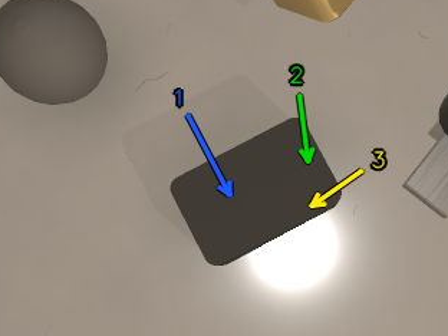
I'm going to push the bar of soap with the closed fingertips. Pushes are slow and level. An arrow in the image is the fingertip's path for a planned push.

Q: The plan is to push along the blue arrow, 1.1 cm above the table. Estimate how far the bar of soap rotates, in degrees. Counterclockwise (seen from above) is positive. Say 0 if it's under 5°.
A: 27
